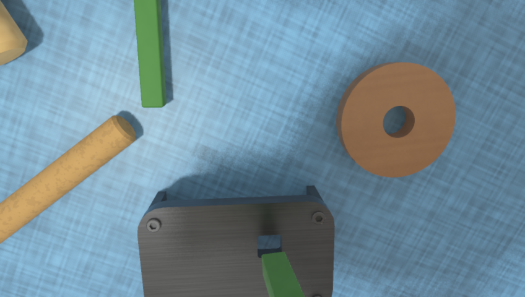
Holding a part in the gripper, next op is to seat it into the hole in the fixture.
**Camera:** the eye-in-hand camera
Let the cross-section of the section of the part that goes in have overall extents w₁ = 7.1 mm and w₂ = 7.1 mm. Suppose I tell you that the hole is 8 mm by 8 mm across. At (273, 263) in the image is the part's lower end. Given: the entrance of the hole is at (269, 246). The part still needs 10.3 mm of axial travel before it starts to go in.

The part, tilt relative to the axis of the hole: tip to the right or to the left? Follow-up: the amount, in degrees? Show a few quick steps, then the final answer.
Tip at (273, 263)
10 mm back along its center line: (280, 281)
If it were straight, that would be at (277, 282)
The difference has a component of 3.5 px to the right
At about 3.67 px/mm, that's 3.5 / 3.67 = 1.0 mm
Its back end leans asin(1.0 / 10) = 6° that way, so its tip points to the left
Final answer: Left, 6°

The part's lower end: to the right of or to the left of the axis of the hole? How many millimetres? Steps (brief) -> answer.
Tip at (273, 263), hole at (269, 246)
Gap along the axis ≈ 10.3 mm
Pushed straight in, it lands at (270, 246)
Its miss has a component of 1.2 px to the right
Scale that way ≈ 3.09 px/mm
Offset = 1.2 / 3.09 = 0.4 mm
Final answer: Right, 0.4 mm

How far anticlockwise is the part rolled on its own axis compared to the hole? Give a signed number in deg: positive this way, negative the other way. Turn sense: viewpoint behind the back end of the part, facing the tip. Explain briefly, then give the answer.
Across its tip, its midline runs from (263, 264) to (283, 261)
Matched to the hole, that would run from (263, 264) to (283, 262)
So it's rolled about 2° anticlockwise
Final answer: 2

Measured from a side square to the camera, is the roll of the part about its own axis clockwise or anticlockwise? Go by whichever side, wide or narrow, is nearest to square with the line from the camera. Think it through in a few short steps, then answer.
Across its tip, its midline runs from (263, 264) to (283, 261)
Square to the camera, that would run from (264, 266) to (283, 259)
So it's rolled about 15° clockwise
Final answer: Clockwise
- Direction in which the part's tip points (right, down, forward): [-0.15, -0.21, 0.97]
